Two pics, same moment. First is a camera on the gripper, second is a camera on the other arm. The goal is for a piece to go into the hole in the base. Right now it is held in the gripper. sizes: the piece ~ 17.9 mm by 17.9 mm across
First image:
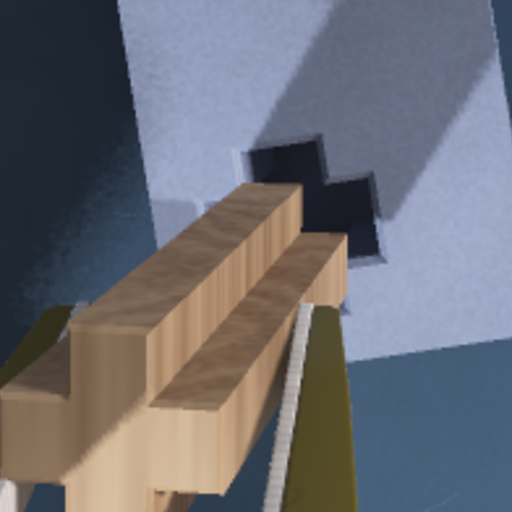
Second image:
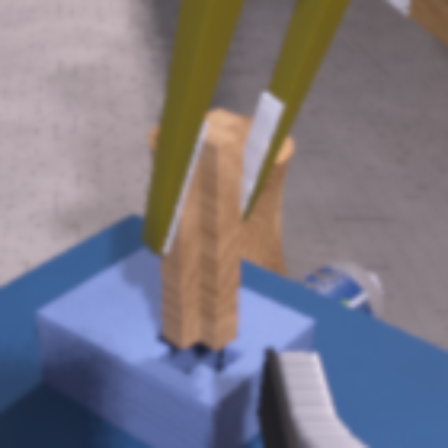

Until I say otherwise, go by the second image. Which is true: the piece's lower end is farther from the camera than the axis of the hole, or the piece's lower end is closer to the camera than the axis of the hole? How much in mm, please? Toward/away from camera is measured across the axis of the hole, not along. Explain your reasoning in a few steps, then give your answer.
The second image: tip at (200, 328), hole at (197, 344)
The first image: tip at (272, 259), hole at (290, 230)
Let g be the gap along the axis, d the offset away from the second image's camera, and s the offset to the right in the second image
s ≈ 0.5 mm
In the second image it looks 3.8 mm out along the axis: 0.8 g + 0.6 d = 3.8
In the first image it looks 3.9 mm out along the axis: 0.27 g - 0.94 d + 0.19 s = 3.9
Solving: g = 6.4 mm, d = -2.2 mm
=> closer, 2.2 mm

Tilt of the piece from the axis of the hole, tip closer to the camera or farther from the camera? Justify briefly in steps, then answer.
If it were straight, the piece would be seen about 54° from end-on
It's seen about 51° from end-on
Its tail end leans 54 - 51 = 3° closer to the camera, so its tip points farther from the camera
=> farther

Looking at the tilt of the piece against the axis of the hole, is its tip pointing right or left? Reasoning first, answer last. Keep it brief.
Tip at (200, 328)
30 mm back along its center line: (200, 221)
If it were straight, that would be at (206, 217)
The difference has a component of 5.5 px left
At about 4.59 px/mm, that's 5.5 / 4.59 = 1.2 mm
Its tail end leans asin(1.2 / 30) = 2° that way, so its tip points right
=> right

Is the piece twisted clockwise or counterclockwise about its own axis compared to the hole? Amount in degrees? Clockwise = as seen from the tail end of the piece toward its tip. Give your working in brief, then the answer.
Across its tip, its midline runs from (173, 343) to (226, 313)
Matched to the hole, that would run from (178, 346) to (221, 311)
So it's rolled about 10° clockwise
=> clockwise, 10°

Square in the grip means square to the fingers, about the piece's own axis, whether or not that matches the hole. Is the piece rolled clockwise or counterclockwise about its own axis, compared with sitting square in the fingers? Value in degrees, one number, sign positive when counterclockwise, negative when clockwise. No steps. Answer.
0
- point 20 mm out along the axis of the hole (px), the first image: (261, 274)
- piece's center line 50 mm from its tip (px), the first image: (122, 428)
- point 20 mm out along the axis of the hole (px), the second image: (201, 275)
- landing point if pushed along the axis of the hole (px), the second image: (199, 349)
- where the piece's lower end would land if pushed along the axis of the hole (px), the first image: (281, 246)
